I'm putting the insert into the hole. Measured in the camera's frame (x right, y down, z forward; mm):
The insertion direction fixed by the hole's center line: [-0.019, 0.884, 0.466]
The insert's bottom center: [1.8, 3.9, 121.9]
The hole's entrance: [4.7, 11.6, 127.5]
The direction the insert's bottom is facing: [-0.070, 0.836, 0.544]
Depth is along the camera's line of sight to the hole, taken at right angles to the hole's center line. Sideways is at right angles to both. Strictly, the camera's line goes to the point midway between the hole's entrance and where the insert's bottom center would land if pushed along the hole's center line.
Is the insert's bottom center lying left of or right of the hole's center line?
Left

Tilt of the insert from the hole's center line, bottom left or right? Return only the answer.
Left

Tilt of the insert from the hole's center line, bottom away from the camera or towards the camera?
Away

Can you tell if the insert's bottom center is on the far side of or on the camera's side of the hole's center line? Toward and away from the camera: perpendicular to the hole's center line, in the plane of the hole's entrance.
Camera's side
